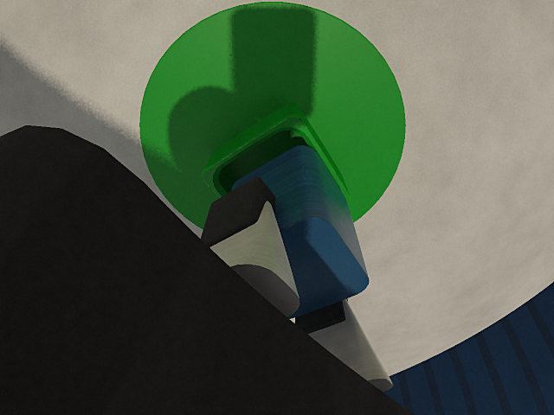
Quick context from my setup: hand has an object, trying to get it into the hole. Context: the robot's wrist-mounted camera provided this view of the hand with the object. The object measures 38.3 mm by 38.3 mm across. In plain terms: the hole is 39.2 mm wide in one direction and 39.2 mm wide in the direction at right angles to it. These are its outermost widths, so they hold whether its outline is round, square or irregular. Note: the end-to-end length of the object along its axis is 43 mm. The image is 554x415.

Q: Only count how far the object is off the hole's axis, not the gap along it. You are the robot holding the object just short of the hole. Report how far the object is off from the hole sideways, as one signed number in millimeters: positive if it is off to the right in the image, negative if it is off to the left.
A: +5.1 mm
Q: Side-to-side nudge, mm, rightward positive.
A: -5.1 mm
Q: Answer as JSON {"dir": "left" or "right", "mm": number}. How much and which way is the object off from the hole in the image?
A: {"dir": "right", "mm": 5.1}
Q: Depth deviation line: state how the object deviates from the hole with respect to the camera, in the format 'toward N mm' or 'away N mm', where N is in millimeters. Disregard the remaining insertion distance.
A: away 4.3 mm
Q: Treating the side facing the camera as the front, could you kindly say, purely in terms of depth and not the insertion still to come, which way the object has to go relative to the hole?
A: Toward the front
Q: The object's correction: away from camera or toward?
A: Toward the camera.
